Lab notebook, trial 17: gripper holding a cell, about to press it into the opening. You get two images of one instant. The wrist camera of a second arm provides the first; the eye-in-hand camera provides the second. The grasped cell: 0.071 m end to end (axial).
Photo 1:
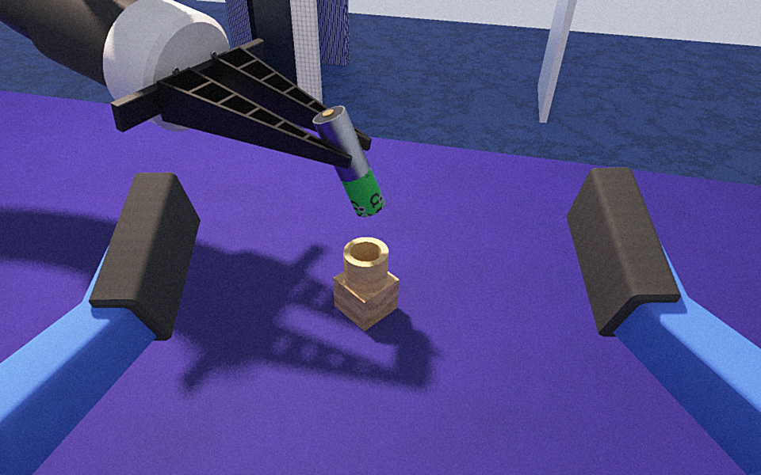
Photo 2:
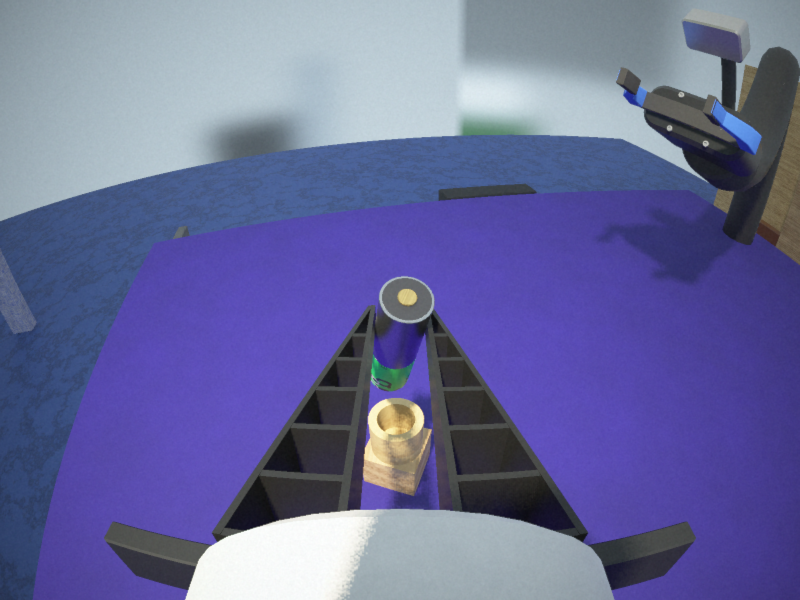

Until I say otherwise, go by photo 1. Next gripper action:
Tilt the cell's back end 21° right and 3° towards the camera, pivoting on its tip. Move the cell 3.3 mm left and 1.6 mm towards the camera. Then push it straight in.
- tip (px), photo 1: (370, 207)
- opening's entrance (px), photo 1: (365, 251)
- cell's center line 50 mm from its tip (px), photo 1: (341, 143)
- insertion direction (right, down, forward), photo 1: [-0.02, 0.78, 0.62]
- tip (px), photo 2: (388, 372)
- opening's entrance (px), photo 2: (395, 418)
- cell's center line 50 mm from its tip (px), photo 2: (400, 325)
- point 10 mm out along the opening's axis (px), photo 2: (395, 408)
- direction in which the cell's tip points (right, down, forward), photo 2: [-0.12, 0.55, 0.83]
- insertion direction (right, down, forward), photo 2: [0.01, 0.80, 0.59]
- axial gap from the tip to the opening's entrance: 37.1 mm
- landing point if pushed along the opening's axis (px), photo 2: (390, 416)
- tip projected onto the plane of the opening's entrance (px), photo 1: (370, 250)
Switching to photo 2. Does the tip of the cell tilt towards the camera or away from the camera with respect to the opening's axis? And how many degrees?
away, 20°
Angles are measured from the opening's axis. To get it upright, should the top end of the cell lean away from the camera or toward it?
away
